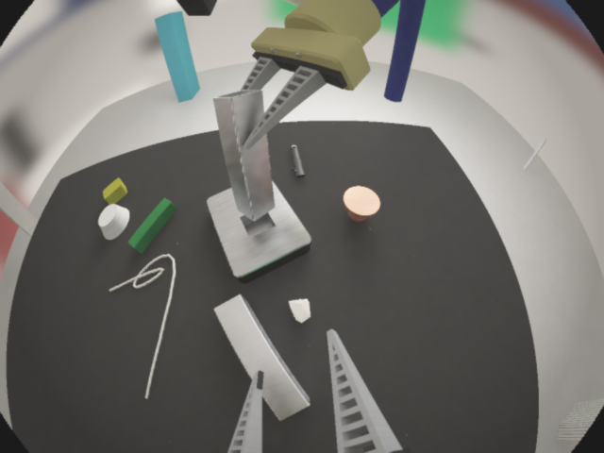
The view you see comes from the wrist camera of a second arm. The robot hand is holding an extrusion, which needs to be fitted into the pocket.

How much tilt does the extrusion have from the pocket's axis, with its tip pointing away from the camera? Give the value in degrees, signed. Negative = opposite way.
-14
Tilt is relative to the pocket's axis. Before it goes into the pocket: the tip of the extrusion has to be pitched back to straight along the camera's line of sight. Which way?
Away from the lens
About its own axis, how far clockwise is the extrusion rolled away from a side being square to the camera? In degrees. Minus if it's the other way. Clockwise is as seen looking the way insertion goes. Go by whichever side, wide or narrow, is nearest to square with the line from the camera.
-32
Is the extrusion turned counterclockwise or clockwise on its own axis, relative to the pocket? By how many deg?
counterclockwise, 19°
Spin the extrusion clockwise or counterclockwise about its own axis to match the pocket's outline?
clockwise
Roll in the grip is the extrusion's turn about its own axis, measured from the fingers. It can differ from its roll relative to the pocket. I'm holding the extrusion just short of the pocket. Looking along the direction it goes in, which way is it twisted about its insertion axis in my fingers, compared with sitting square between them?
Counterclockwise
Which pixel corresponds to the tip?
(256, 208)
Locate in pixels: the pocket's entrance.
(257, 221)
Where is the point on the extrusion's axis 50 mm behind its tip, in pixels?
(248, 165)
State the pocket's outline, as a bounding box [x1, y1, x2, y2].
[239, 206, 276, 238]
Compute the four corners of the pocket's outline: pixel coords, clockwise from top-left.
(239, 217), (264, 206), (276, 225), (249, 238)
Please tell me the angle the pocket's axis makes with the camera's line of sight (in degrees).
36°
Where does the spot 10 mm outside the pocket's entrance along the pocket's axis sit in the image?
(255, 216)
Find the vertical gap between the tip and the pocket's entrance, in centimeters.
2.24 cm
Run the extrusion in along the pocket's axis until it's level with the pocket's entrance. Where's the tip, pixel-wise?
(259, 220)
